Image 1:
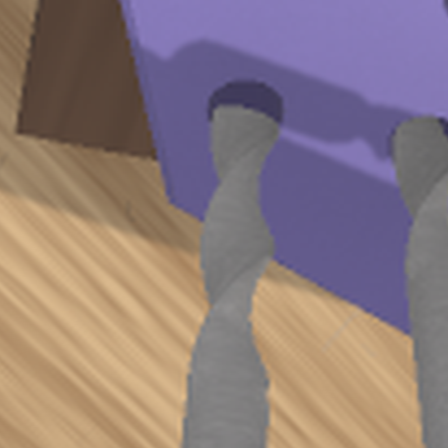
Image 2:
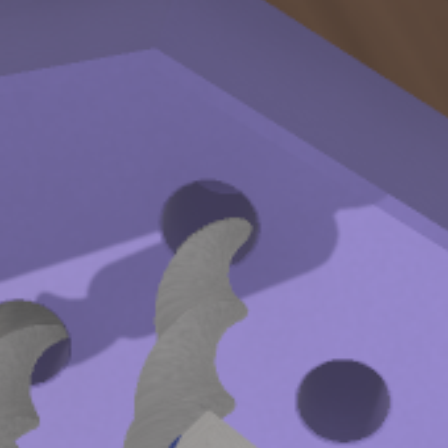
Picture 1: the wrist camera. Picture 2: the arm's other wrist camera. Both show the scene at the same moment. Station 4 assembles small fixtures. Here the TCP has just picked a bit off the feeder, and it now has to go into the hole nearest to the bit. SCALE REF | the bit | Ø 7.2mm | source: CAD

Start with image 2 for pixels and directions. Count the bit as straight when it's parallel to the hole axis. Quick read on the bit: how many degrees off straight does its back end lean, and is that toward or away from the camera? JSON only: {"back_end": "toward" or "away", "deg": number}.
{"back_end": "toward", "deg": 2}

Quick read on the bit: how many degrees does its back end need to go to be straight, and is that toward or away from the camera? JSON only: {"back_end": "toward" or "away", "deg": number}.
{"back_end": "away", "deg": 2}
